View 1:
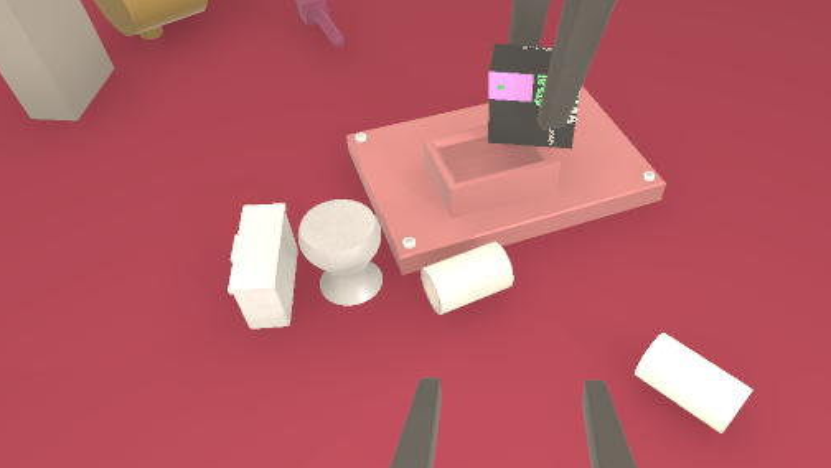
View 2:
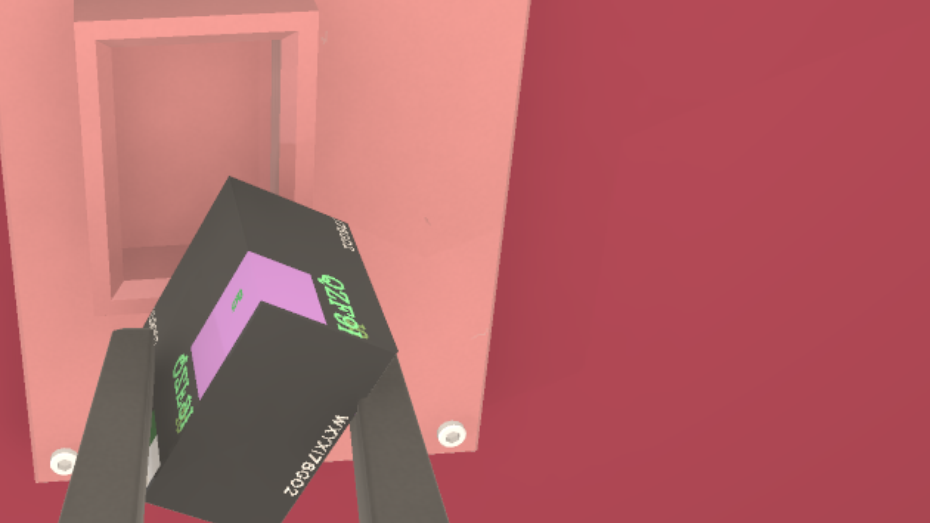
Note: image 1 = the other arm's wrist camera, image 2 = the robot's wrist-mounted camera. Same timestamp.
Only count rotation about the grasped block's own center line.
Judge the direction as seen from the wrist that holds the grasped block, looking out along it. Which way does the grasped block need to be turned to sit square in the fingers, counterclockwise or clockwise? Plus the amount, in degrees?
27° counterclockwise

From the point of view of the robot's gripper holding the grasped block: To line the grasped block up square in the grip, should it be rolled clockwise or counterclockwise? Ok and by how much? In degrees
27° counterclockwise

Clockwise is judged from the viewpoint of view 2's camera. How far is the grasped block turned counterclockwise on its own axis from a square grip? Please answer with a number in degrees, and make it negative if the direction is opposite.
-27

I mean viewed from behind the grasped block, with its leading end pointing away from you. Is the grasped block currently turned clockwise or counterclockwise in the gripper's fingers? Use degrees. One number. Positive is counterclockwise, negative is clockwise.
-27
